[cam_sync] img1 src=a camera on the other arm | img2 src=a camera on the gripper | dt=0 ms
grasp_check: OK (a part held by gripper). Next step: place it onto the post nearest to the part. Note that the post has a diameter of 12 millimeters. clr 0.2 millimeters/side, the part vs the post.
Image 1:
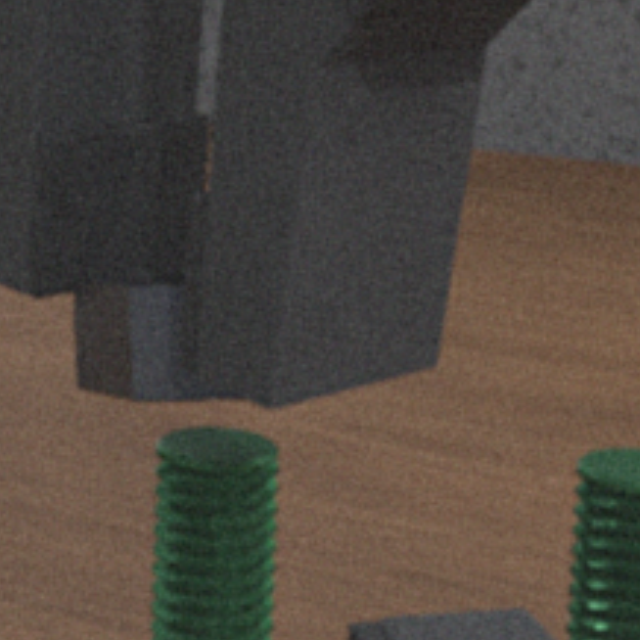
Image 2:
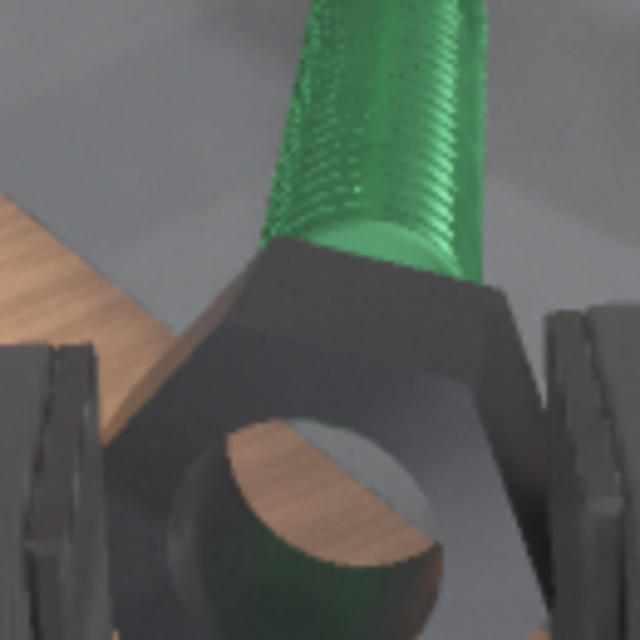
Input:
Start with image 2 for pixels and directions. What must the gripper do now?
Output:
Swing the part's rear end 9 deg to the right, pivoting on its leading end. Move the part 2.9 mm nearer to the camera. Then push it straight on.

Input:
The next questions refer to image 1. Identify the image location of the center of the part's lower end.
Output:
(195, 387)

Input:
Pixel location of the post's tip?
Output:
(217, 443)

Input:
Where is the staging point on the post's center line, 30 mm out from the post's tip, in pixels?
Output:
(228, 127)

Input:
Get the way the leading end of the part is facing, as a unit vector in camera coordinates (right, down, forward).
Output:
[0.03, 1.00, -0.02]

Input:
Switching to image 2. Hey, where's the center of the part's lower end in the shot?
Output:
(353, 444)

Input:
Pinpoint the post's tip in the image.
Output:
(361, 329)

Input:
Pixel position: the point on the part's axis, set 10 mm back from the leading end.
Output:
(304, 550)

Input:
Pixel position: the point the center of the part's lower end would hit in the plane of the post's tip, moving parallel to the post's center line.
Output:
(360, 383)

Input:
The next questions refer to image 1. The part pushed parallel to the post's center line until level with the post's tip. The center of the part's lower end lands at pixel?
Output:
(193, 448)

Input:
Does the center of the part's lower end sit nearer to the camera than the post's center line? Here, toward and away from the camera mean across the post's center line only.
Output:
yes
